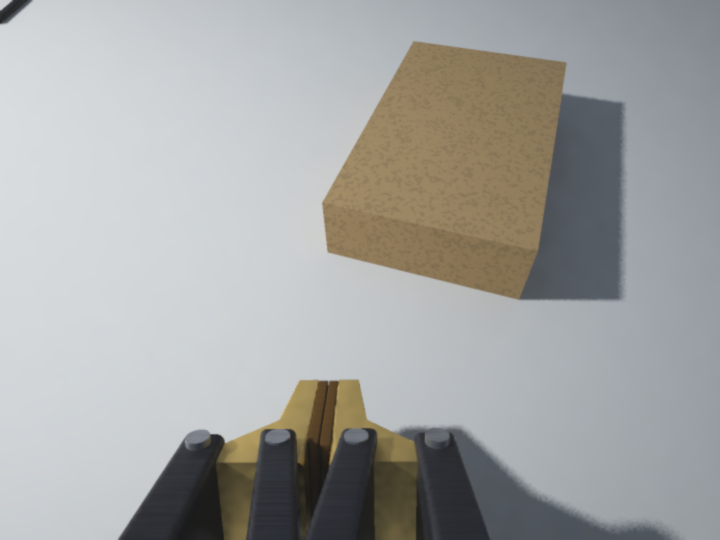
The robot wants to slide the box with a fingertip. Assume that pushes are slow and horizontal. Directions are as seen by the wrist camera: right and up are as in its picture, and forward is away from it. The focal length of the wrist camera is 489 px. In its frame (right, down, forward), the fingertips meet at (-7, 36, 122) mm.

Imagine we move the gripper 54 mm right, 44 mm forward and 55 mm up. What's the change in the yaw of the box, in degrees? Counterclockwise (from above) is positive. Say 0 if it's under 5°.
15
